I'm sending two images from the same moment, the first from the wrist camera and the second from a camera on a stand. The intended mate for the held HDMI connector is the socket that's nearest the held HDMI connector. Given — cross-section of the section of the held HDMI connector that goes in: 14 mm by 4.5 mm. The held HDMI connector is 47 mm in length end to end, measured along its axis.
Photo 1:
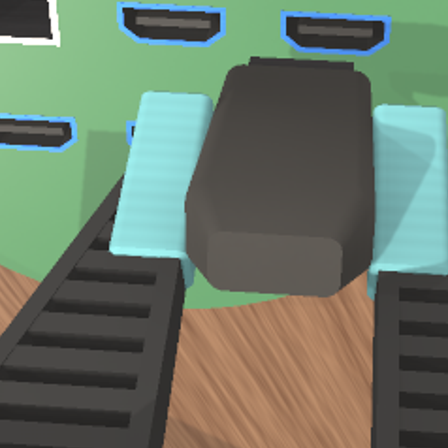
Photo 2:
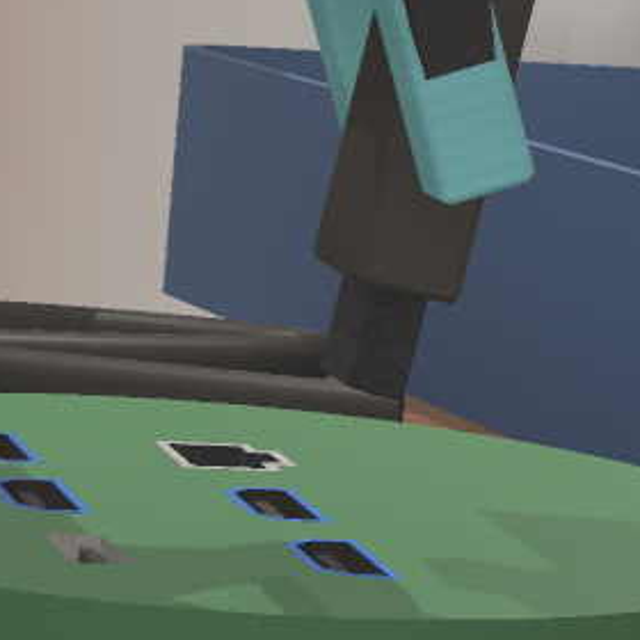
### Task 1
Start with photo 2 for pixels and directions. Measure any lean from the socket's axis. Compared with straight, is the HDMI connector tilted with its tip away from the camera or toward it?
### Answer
It's tilted with its tip toward the camera.

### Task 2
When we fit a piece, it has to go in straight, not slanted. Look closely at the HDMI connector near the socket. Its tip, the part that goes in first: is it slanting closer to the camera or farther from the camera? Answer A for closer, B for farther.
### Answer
A

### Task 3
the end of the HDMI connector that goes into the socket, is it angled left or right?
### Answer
left

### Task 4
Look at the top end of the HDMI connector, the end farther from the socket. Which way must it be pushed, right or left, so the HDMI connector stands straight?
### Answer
Left

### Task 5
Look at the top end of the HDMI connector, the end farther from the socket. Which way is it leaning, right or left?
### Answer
Right

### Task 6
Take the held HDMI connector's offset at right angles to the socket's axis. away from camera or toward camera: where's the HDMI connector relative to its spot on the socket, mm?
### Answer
away from camera, 4.5 mm
